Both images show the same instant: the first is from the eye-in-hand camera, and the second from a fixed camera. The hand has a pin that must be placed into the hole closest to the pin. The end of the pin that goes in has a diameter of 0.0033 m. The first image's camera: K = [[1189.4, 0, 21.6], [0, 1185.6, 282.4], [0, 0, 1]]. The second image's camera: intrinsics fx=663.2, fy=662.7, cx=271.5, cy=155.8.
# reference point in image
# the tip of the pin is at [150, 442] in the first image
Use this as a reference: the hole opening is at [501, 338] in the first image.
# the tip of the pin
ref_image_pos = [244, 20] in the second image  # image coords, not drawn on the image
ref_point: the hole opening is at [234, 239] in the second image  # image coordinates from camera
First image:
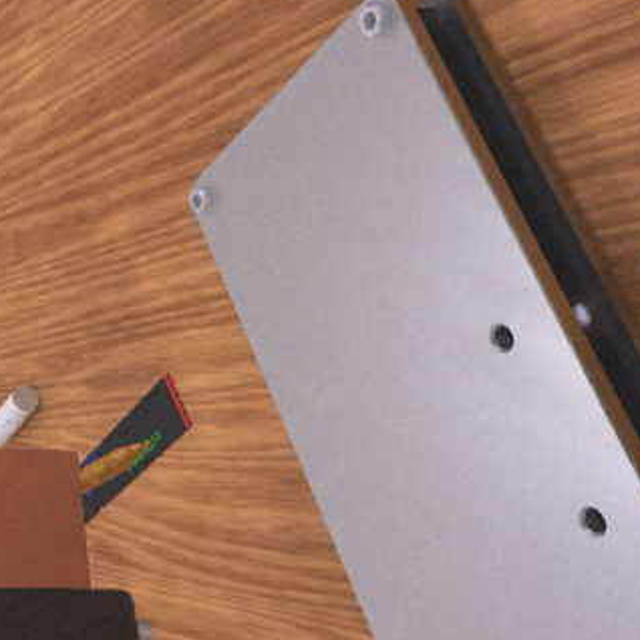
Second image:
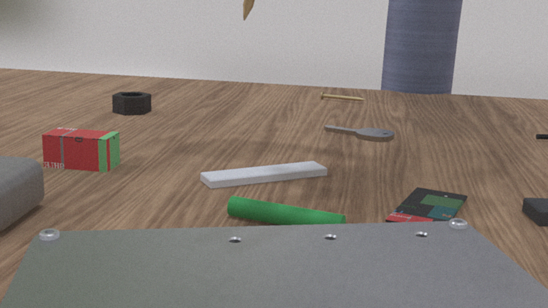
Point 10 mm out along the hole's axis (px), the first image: [459, 349]
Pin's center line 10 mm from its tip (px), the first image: [93, 475]
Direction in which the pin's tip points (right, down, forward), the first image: [0.85, -0.44, 0.28]
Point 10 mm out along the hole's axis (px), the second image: [235, 212]
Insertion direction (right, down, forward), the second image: [-0.03, 0.96, 0.26]
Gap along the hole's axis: 74 mm
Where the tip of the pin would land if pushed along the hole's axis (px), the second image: [239, 239]
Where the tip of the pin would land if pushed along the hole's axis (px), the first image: [508, 345]
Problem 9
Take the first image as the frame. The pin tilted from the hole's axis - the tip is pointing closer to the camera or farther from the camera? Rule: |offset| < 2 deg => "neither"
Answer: Closer
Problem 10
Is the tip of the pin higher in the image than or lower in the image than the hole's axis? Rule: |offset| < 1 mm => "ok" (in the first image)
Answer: Lower
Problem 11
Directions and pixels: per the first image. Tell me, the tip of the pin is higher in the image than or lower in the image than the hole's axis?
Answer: Lower
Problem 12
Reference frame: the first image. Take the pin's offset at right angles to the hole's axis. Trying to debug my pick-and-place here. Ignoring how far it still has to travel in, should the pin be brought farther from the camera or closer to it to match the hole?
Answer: Farther
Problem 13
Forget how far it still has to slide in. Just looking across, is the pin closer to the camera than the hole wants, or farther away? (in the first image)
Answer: closer
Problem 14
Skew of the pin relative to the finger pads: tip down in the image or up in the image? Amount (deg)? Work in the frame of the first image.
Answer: 18 deg up
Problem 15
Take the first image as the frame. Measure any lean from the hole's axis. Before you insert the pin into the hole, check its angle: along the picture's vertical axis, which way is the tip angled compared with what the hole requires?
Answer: Up
